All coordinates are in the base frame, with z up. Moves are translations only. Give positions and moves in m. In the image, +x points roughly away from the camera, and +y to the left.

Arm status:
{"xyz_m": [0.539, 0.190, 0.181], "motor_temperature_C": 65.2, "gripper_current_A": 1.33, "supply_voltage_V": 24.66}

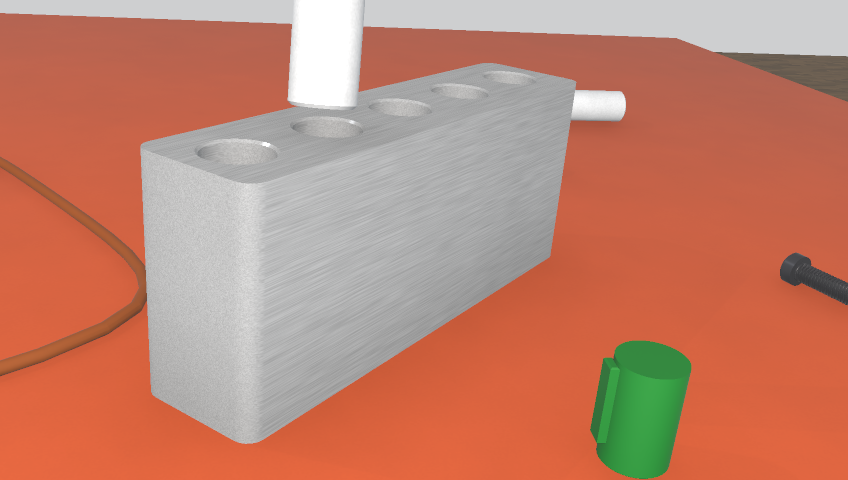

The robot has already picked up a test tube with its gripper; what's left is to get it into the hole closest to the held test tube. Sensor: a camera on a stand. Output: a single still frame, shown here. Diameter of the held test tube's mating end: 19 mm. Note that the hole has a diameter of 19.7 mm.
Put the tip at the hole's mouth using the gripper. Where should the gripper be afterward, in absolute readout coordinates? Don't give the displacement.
[0.544, 0.189, 0.174]
